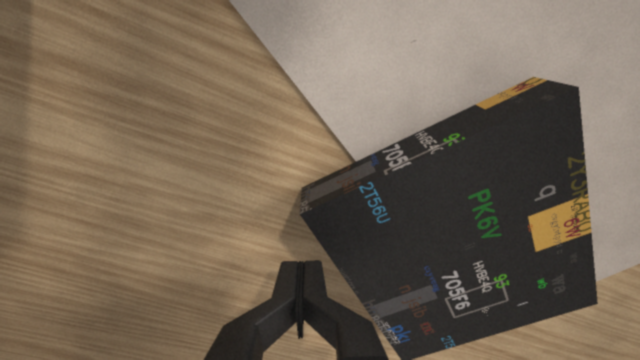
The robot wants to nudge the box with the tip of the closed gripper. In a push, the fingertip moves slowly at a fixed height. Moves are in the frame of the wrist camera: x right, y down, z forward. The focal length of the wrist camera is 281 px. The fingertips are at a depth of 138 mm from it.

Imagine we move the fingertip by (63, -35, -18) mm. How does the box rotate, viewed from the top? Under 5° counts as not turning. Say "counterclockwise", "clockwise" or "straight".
clockwise
